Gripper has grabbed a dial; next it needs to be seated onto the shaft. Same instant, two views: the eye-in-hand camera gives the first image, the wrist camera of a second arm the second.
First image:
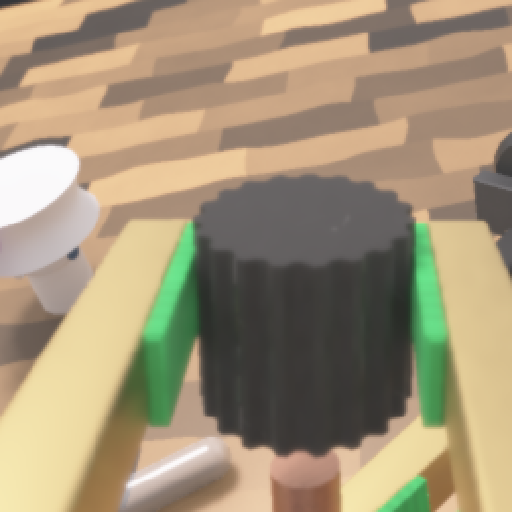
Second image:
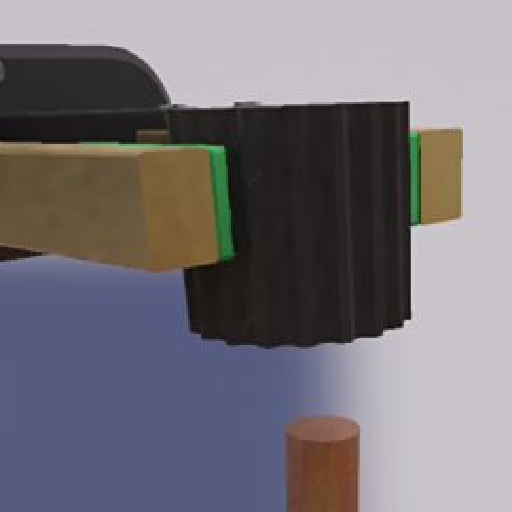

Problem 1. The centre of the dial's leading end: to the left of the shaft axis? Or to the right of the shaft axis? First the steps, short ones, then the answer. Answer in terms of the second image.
Leading end at (300, 318), shaft at (323, 427)
Gap along the axis ≈ 12.6 mm
Pushed straight on, it lands at (301, 423)
Its miss has a component of 21.7 px to the left
Scale that way ≈ 8.51 px/mm
Offset = 21.7 / 8.51 = 2.5 mm
Final answer: left
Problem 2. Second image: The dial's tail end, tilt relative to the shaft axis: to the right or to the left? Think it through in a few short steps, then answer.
Leading end at (300, 318)
20 mm back along its center line: (289, 130)
If it were straight, that would be at (299, 130)
The difference has a component of 10.2 px to the left
At about 9.59 px/mm, that's 10.2 / 9.59 = 1.1 mm
Its tail end leans asin(1.1 / 20) = 3° that way, so its leading end points to the right
Final answer: left
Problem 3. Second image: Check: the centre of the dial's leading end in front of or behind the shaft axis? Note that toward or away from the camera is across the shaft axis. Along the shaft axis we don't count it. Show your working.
The second image: leading end at (300, 318), shaft at (323, 427)
The first image: leading end at (306, 388), shaft at (304, 465)
Let g be the gap along the axis, d the offset away from the second image's camera, and s the offset to the right in the second image
s ≈ -2.6 mm
In the second image it looks 12.3 mm out along the axis: 0.94 g + 0.35 d = 12.3
In the first image it looks 0.7 mm across the axis (right is positive): -0.72 d - 0.69 s = 0.7
Solving: g = 12.5 mm, d = 1.5 mm
Final answer: behind
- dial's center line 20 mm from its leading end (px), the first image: (304, 234)
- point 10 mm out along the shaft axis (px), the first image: (300, 394)
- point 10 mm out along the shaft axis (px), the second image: (323, 344)
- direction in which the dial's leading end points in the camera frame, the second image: [0.03, 0.93, 0.38]
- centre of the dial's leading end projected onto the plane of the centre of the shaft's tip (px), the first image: (311, 479)
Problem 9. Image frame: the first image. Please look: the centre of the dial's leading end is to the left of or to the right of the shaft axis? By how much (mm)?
right, 0.7 mm
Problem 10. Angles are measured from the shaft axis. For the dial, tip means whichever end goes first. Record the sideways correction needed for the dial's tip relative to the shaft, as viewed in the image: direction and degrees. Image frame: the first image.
Right, 2°
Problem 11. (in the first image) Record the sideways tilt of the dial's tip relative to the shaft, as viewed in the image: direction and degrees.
Left, 2°
